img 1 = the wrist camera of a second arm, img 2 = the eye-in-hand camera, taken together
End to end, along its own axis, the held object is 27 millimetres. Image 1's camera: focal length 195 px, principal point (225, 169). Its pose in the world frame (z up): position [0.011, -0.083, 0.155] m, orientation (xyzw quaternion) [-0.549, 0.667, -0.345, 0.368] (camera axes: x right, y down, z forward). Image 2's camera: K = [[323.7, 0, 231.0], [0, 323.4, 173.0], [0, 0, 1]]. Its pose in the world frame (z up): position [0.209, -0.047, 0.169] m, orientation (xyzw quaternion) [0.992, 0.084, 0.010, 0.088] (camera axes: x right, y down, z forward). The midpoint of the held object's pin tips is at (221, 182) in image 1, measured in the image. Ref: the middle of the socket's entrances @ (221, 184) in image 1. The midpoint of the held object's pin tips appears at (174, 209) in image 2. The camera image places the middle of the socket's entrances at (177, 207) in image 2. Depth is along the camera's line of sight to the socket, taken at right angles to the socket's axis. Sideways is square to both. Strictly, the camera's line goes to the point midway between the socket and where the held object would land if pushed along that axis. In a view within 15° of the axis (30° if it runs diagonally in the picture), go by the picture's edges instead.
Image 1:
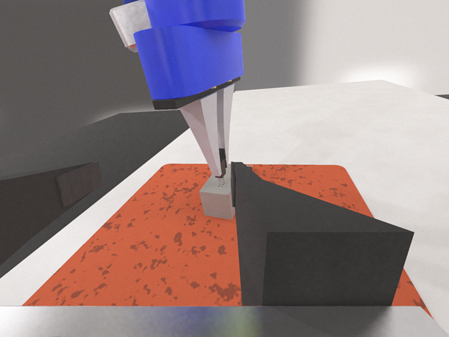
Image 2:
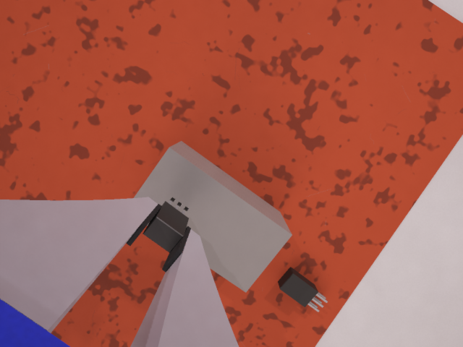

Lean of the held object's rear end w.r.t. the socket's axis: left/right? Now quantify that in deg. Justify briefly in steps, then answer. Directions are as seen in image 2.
Tip at (174, 209)
20 mm back along its center line: (166, 227)
If it were straight, that would be at (165, 225)
The difference has a component of 2.1 px right
At about 2.79 px/mm, that's 2.1 / 2.79 = 0.8 mm
Its rear end leans asin(0.8 / 20) = 2° that way, so its tip points left
Final answer: Right, 2 deg

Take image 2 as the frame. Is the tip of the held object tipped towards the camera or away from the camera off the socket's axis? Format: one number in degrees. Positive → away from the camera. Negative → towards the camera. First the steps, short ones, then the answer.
If it were straight, the held object would be seen about 19° from end-on
It's seen about 20° from end-on
Its rear end leans 20 - 19 = 1° away from the camera, so its tip points towards the camera
Final answer: -1

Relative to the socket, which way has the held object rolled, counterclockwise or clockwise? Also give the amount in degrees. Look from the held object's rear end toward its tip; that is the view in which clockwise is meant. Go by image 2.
Clockwise, 3 deg
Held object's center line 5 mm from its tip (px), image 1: (221, 178)
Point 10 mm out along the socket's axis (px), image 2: (173, 214)
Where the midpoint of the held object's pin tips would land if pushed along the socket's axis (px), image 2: (175, 207)
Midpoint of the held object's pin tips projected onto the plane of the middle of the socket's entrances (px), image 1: (221, 184)
